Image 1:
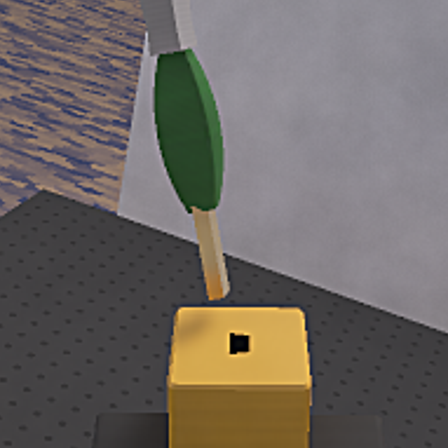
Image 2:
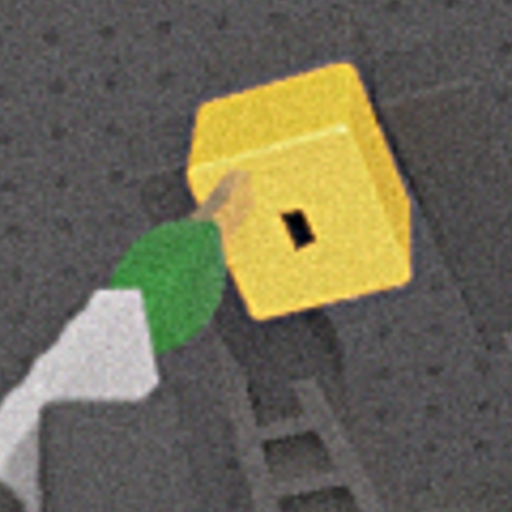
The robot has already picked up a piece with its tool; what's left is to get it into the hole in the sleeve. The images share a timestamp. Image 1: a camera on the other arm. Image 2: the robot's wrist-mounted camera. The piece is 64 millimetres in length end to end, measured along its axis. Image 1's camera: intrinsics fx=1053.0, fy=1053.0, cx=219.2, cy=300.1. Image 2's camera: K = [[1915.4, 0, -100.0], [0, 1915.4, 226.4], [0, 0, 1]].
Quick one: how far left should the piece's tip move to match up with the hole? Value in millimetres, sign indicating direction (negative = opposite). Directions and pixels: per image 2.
-5

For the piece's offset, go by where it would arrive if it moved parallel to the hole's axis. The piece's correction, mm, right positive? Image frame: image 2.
5 mm

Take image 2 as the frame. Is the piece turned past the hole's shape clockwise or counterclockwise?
clockwise

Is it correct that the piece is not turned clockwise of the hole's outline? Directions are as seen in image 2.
No

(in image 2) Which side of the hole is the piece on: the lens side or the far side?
the lens side

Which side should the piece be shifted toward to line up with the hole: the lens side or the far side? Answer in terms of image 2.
the far side

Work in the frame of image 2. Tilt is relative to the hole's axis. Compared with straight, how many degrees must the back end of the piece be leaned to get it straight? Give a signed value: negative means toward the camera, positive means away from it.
+7°

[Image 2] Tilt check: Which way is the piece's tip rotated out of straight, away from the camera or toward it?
The tip is rotated 7° away from the camera.
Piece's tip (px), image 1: (219, 294)
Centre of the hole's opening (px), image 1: (239, 343)
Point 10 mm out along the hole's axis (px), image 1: (239, 262)
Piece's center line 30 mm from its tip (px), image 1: (171, 31)
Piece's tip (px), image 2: (243, 188)
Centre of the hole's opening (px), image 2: (298, 228)
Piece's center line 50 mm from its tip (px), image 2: (6, 491)
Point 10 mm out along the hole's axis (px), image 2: (293, 295)
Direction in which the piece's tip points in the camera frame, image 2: [0.45, -0.42, 0.79]
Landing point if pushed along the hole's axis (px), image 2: (245, 172)
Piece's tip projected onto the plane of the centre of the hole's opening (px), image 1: (219, 313)

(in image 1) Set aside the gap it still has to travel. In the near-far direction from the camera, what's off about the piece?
It's too far from the camera.

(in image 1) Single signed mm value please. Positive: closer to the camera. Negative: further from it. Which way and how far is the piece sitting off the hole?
-7

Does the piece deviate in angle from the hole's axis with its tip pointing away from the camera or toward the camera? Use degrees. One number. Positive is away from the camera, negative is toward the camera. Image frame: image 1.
-13

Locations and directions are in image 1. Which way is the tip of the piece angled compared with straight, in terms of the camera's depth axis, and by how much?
Toward the camera, 13°
